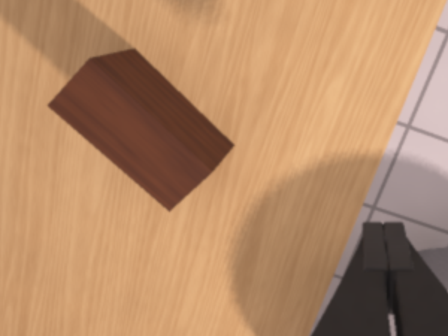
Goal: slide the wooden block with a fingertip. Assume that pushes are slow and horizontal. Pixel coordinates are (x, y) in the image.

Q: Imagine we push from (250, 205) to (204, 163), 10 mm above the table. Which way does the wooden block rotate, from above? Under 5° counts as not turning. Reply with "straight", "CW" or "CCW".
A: straight
